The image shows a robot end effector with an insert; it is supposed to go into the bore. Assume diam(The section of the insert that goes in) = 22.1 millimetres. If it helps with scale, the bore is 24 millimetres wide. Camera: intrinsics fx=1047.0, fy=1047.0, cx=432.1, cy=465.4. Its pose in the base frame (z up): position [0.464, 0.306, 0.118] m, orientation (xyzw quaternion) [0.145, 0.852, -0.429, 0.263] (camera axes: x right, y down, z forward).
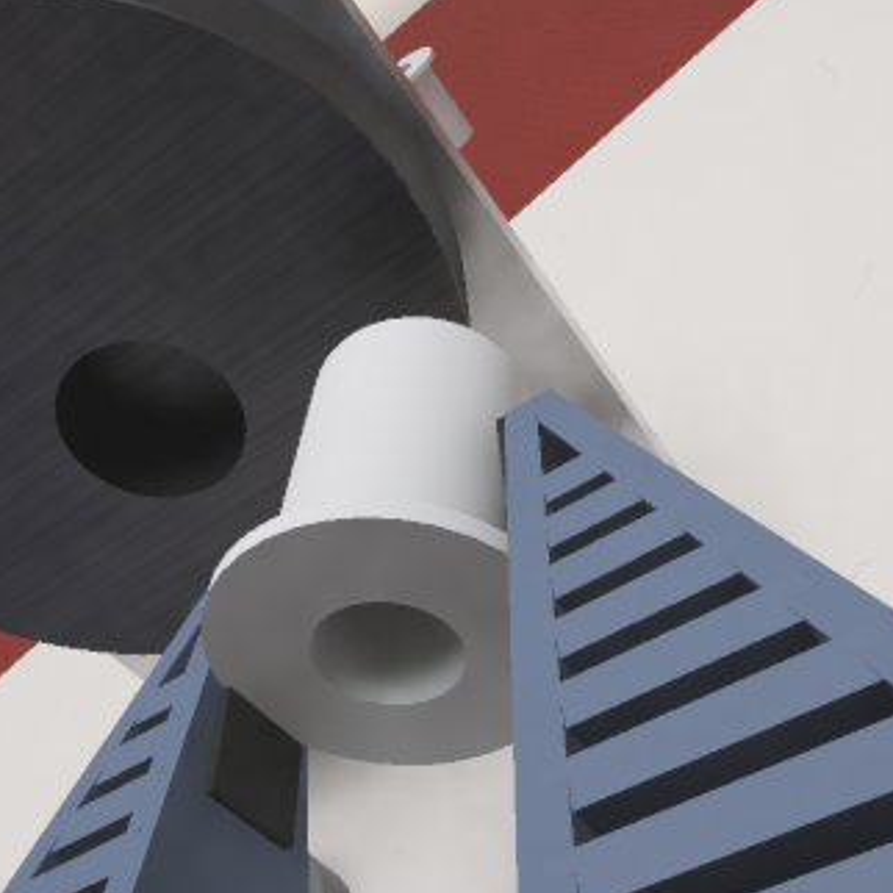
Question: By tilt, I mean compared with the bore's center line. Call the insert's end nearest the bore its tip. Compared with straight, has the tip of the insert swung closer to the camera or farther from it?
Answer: closer
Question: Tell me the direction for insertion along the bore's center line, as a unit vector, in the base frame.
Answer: [0.00, -1.00, 0.00]
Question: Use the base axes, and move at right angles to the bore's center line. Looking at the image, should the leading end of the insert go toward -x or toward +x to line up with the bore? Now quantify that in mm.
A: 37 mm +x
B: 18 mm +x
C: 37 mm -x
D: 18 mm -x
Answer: A
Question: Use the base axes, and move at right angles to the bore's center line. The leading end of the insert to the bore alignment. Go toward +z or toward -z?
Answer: +z
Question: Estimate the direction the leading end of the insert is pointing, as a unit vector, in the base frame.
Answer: [-0.12, -0.99, 0.00]
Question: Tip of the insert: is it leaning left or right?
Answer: Right.
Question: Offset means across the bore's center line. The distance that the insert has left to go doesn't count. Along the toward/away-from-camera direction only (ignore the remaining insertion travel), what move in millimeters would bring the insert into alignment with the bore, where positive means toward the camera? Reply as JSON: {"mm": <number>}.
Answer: {"mm": -23}
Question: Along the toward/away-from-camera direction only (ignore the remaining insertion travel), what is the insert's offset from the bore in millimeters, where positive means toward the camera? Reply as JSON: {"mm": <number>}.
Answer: {"mm": 23}
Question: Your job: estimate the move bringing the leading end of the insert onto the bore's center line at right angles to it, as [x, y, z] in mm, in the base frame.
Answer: [37.0, 0.0, 6.7]
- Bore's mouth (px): (151, 423)
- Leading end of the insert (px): (421, 409)
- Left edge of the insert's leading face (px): (316, 384)
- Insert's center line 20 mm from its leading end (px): (402, 546)
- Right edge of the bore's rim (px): (245, 440)
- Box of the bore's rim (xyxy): [55, 340, 246, 497]
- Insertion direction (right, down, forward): [-0.02, -0.59, 0.81]
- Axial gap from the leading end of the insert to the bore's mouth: 22 mm
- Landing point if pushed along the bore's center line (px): (418, 310)
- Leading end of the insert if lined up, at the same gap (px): (113, 532)
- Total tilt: 7°
